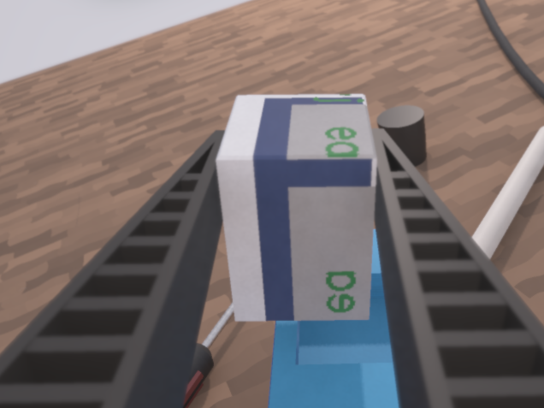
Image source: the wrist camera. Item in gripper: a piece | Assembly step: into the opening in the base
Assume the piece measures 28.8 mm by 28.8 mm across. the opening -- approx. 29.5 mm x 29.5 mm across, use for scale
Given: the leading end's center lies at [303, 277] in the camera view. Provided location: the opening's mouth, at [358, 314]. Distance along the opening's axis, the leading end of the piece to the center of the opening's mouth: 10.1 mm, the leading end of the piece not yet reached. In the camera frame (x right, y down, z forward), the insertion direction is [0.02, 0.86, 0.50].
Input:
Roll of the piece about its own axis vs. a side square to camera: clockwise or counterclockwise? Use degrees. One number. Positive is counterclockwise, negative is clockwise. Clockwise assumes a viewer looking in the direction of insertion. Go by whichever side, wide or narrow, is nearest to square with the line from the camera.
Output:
-2
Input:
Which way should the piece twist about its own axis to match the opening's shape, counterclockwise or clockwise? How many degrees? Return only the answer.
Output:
0°
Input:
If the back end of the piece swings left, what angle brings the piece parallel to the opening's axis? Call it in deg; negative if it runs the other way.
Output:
1
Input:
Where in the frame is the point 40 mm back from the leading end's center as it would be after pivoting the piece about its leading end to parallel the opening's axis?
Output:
[296, 126]
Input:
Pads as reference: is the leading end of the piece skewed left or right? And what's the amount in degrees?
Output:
0°
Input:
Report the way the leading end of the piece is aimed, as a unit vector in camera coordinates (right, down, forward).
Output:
[0.00, 0.86, 0.50]
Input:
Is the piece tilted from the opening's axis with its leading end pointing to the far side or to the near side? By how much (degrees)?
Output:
0°
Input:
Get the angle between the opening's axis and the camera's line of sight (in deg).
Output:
45°
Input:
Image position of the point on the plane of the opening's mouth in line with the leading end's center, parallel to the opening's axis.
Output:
[305, 308]
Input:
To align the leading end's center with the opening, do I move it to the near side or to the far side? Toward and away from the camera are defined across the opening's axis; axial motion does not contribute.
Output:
Near side
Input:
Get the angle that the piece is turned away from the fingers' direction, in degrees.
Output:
90°
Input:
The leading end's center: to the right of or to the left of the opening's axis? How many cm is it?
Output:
Left, 1.3 cm
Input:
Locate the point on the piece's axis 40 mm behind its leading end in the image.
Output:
[299, 126]
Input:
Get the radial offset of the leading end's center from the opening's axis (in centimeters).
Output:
1.3 cm
